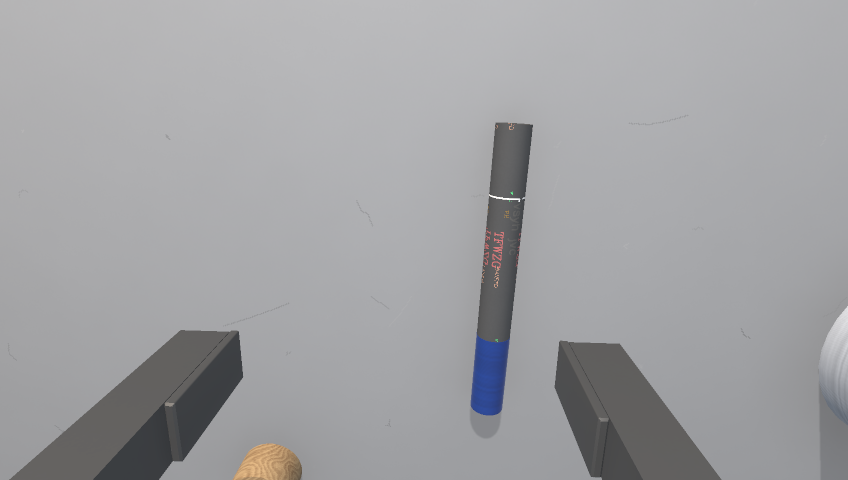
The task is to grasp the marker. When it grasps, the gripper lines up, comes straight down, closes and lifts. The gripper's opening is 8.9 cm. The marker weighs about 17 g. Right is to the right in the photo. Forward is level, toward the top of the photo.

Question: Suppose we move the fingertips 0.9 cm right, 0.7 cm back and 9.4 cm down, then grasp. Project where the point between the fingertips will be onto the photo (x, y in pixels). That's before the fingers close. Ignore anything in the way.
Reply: (433, 272)

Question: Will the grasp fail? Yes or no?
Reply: No

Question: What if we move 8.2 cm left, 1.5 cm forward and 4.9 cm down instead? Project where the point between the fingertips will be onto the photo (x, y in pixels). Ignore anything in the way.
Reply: (190, 252)
